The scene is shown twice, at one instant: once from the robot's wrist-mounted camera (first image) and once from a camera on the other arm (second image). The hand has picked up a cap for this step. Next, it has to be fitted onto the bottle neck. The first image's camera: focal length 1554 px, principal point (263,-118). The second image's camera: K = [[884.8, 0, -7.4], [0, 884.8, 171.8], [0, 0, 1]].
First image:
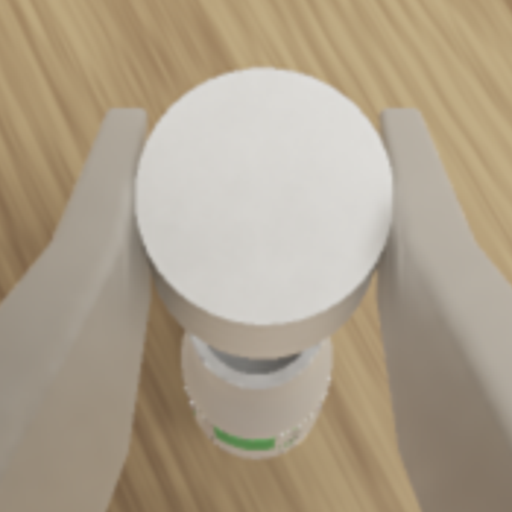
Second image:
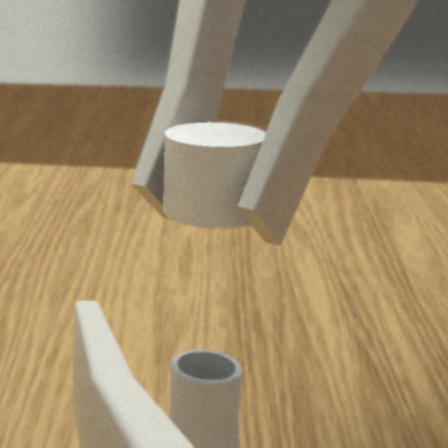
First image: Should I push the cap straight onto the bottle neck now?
Yes. It's lined up and straight, so slide it straight on.

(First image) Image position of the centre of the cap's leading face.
(262,240)

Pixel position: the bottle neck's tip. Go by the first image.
(257,314)

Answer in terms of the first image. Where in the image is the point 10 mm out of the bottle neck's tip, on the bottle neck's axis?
(257,300)

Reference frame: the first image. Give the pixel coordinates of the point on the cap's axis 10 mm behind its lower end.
(263,217)

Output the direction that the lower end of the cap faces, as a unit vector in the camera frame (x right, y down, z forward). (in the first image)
[-0.01, 0.43, 0.90]

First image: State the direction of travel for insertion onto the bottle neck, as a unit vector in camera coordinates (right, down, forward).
[-0.01, 0.43, 0.90]

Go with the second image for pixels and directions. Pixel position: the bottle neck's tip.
(206,365)

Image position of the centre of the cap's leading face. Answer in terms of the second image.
(212,212)

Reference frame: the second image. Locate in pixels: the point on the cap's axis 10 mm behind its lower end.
(214,172)

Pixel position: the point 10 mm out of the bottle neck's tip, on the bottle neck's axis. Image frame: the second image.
(208,329)

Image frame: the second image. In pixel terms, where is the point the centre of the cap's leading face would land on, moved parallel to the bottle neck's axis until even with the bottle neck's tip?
(204,365)

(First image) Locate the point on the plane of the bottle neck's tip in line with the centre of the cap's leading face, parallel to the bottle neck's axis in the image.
(260,312)
